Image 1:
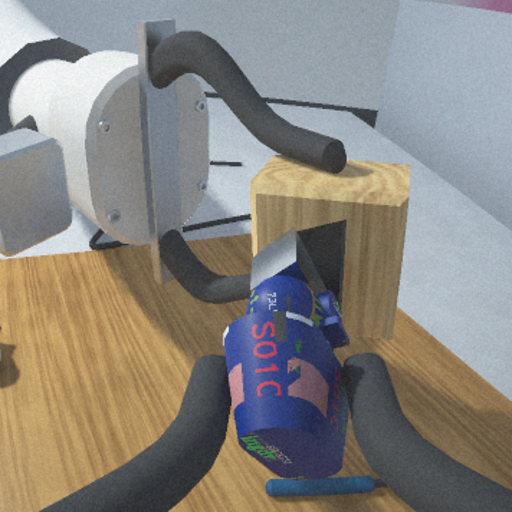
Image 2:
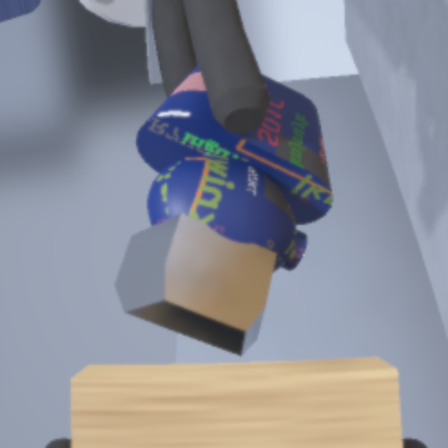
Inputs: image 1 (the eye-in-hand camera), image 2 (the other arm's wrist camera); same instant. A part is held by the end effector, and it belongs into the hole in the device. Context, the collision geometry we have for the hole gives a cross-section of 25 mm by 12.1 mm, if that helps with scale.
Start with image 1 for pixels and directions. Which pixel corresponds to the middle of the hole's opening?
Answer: (314, 269)
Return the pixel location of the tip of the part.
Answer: (290, 262)
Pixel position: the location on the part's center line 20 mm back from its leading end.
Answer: (291, 333)
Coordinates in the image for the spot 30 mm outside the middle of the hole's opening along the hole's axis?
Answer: (282, 348)
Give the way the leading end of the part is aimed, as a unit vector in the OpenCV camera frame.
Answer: [0.00, -0.59, 0.80]
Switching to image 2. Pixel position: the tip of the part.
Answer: (194, 326)
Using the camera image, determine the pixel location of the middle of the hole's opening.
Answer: (229, 372)
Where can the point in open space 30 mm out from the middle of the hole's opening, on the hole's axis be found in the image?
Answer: (223, 182)
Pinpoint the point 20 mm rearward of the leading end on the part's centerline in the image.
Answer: (224, 212)
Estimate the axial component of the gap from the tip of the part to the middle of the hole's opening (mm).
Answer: 6.4
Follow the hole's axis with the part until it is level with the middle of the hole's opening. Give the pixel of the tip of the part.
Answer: (195, 370)
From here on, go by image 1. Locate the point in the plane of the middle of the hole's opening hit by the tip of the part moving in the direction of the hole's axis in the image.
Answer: (297, 249)
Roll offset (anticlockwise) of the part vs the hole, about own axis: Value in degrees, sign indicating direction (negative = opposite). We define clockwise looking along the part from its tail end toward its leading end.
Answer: 19.6
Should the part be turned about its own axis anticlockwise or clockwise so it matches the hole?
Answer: clockwise
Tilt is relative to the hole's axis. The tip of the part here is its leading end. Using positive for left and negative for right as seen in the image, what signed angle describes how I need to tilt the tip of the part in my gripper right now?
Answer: -18.2°
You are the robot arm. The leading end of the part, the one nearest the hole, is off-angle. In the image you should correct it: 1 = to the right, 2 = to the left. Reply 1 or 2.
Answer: 1
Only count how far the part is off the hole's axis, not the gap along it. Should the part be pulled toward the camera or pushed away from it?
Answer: pushed
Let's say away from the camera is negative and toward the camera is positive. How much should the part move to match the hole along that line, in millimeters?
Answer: -3.2 mm
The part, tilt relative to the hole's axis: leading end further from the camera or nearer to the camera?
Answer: nearer
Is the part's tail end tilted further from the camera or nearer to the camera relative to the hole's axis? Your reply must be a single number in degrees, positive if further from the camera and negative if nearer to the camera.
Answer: 9.5
